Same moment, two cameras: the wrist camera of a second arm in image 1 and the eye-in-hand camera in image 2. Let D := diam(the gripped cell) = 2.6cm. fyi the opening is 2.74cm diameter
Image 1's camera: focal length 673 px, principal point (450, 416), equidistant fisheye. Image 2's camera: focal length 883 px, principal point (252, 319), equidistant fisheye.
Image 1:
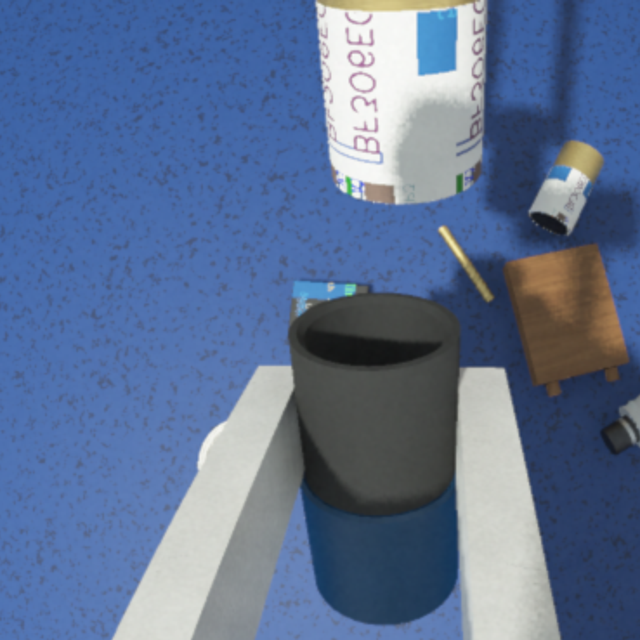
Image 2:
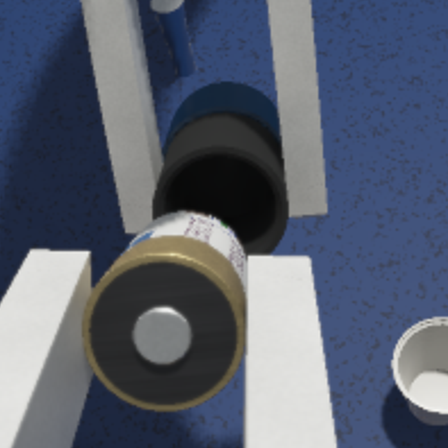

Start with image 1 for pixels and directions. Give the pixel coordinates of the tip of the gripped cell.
(406, 170)

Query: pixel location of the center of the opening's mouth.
(374, 327)

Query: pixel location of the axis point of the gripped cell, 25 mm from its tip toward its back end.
(402, 33)

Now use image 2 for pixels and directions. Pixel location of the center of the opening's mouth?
(220, 211)

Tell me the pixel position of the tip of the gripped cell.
(186, 271)

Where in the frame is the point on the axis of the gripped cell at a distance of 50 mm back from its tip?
(162, 335)

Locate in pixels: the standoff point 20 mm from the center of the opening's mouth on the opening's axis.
(217, 243)

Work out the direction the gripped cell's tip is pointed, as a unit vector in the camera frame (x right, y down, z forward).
[0.00, -0.25, 0.97]

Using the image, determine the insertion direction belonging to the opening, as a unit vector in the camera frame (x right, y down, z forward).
[0.00, -0.46, 0.89]

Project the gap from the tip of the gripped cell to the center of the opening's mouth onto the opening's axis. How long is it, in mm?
30.3 mm

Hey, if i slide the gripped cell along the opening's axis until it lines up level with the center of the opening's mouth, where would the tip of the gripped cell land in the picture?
(195, 220)

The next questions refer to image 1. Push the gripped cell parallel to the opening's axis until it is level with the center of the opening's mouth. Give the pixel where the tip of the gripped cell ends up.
(407, 323)

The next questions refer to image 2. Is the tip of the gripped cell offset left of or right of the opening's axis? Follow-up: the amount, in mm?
Left, 5.7 mm

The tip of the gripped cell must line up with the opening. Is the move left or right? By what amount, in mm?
Right, 5.7 mm

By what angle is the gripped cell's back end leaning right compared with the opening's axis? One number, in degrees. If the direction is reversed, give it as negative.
-2

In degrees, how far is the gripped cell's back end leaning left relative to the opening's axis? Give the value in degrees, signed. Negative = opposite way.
2

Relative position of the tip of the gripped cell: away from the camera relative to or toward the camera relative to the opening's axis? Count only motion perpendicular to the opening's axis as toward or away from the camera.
Away

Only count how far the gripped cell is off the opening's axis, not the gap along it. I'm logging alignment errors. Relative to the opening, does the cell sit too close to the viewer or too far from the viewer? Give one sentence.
It sits too far from the viewer.

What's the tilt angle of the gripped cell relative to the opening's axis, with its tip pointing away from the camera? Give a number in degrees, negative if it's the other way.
13

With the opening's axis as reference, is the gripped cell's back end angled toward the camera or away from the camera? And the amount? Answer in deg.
Toward, 13°

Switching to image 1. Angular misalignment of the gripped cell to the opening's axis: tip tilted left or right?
Right

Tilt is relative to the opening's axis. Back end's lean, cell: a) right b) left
b
